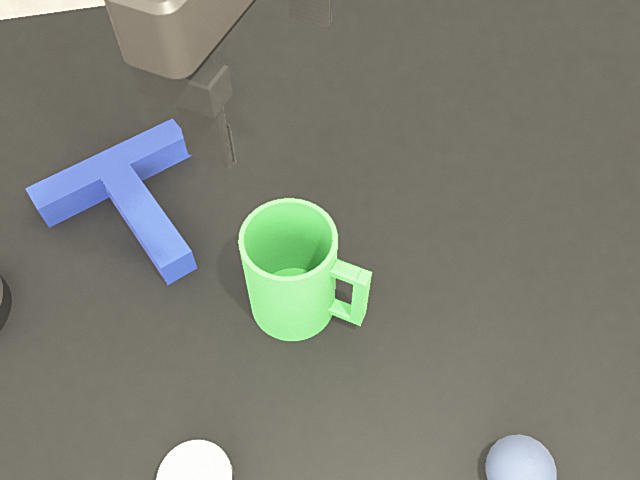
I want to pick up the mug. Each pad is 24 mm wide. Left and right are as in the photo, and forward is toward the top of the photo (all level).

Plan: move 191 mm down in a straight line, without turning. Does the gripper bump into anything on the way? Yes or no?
No
